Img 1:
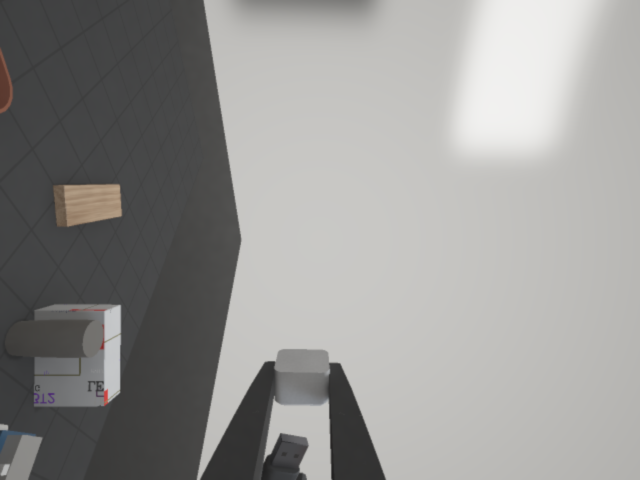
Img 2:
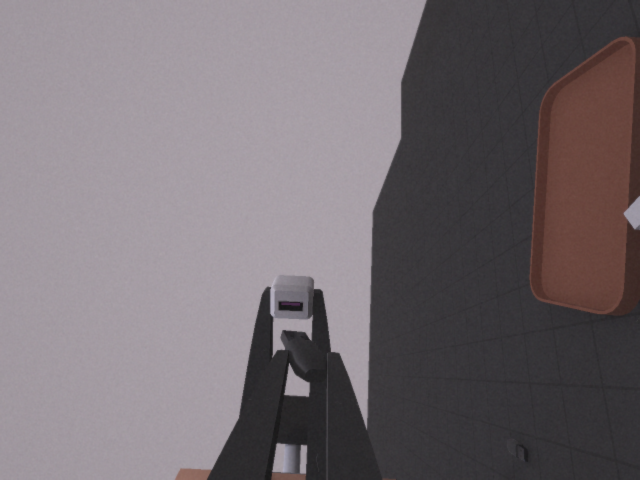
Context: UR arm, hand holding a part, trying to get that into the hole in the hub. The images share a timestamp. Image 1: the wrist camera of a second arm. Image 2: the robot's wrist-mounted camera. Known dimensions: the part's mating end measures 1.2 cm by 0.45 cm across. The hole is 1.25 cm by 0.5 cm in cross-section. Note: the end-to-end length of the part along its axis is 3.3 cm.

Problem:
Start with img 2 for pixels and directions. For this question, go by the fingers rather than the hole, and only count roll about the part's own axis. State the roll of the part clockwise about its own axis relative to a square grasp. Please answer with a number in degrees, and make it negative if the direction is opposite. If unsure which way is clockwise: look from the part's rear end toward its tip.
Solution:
14
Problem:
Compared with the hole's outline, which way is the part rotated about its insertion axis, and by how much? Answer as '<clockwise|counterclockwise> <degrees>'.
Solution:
clockwise 14
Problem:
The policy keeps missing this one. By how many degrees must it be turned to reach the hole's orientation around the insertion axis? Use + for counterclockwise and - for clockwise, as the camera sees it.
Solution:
14°
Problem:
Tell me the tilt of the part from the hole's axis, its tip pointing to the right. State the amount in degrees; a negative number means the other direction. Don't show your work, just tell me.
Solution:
-21
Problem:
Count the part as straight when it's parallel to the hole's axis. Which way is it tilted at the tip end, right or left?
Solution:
left
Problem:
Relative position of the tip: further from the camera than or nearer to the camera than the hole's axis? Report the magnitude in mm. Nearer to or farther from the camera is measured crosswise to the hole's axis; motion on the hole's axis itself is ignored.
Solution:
further, 8.2 mm
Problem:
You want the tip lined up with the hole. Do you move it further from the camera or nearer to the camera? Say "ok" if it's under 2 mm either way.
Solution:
nearer
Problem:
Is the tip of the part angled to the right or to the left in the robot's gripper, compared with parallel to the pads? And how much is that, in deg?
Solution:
left, 22°
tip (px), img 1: (294, 439)
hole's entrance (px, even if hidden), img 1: (302, 396)
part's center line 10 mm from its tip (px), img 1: (285, 459)
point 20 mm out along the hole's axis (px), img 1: (301, 438)
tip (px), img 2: (292, 334)
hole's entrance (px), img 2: (290, 306)
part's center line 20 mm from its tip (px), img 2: (305, 357)
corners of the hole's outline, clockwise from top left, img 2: (278, 301), (302, 302), (302, 311), (278, 310)
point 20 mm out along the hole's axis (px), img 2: (286, 325)
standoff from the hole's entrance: 13.0 mm
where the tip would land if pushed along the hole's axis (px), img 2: (295, 322)
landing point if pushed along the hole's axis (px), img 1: (295, 410)
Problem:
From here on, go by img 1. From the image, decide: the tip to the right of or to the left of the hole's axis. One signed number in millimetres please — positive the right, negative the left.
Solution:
-2.9
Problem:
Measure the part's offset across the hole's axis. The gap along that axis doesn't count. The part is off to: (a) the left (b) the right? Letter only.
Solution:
a
